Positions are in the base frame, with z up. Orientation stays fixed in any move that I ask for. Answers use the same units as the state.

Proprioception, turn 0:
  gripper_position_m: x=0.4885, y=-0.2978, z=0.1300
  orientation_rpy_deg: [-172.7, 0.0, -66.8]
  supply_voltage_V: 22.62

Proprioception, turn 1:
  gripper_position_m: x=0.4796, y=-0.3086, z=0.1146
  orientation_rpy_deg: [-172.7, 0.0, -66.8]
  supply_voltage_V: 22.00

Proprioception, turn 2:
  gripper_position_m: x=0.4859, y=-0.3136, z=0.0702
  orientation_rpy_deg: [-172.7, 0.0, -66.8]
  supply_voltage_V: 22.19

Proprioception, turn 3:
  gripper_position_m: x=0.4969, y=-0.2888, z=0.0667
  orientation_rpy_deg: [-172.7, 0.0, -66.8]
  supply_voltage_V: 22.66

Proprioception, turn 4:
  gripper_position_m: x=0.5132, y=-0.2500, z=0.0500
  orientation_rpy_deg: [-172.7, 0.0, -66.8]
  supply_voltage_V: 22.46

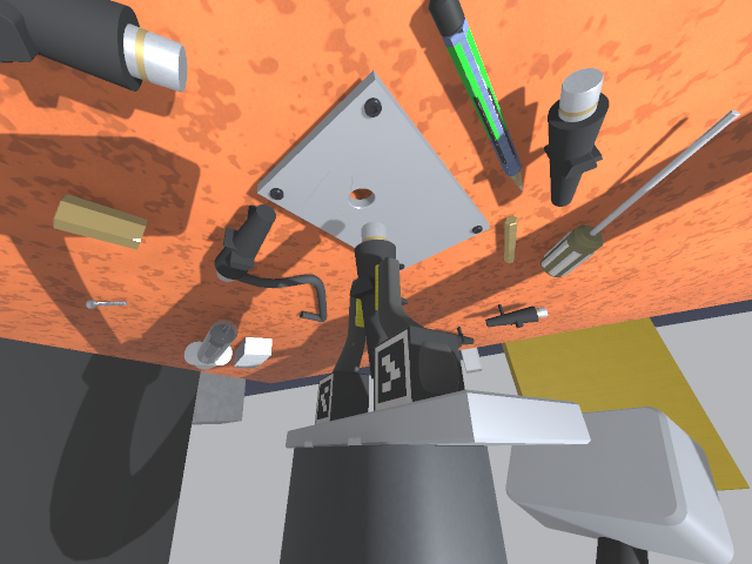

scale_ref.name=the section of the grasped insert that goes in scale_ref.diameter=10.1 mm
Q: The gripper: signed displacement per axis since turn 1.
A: x=0.0336, y=0.0586, z=-0.0646
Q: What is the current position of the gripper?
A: x=0.5132, y=-0.2500, z=0.0500
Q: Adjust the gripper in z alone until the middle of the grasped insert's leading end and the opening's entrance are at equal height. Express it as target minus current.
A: x=0.0000, y=0.0000, z=-0.0189
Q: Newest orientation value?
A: [-172.7, 0.0, -66.8]
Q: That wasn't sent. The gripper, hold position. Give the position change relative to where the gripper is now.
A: x=0.0000, y=0.0000, z=0.0000
